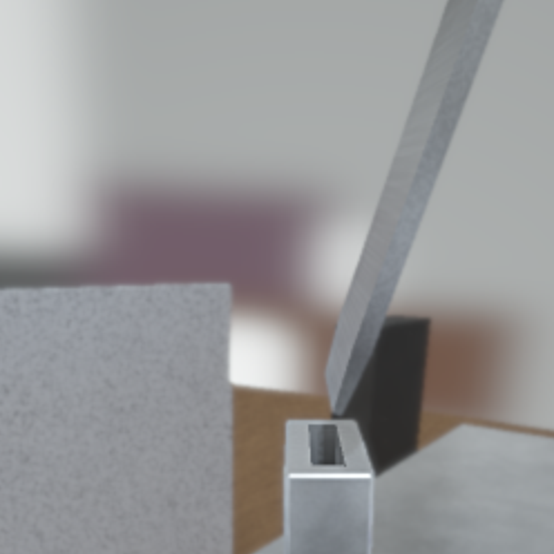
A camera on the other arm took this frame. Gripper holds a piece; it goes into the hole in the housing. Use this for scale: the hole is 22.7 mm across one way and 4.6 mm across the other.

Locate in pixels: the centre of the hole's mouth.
x=325, y=443

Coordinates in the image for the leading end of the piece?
x=332, y=392

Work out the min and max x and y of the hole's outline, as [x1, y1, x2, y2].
[308, 424, 345, 466]

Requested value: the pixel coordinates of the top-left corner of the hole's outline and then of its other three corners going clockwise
x=308, y=424, x=336, y=424, x=345, y=466, x=311, y=466

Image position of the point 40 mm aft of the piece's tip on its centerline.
x=457, y=42

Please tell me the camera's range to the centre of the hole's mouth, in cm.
10.1 cm

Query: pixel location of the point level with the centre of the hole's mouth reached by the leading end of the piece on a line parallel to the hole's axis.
x=330, y=461

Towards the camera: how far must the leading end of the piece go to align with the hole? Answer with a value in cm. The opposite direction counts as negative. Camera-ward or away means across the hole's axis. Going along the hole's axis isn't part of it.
-0.93

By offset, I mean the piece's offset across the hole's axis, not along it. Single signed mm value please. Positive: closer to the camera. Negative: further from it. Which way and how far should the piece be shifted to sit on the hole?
-9.3

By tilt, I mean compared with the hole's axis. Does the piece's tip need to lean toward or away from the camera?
It needs to lean toward the camera.

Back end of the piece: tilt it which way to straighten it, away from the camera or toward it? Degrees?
Away from the camera, 3.8°

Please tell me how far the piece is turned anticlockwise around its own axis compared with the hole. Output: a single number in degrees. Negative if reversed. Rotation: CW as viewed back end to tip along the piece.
1.6

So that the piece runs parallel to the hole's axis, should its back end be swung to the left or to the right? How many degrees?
left, 18.0°

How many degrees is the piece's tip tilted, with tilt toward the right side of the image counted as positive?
-18.0°

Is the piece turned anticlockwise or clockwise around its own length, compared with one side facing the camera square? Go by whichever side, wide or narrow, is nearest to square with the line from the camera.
anticlockwise
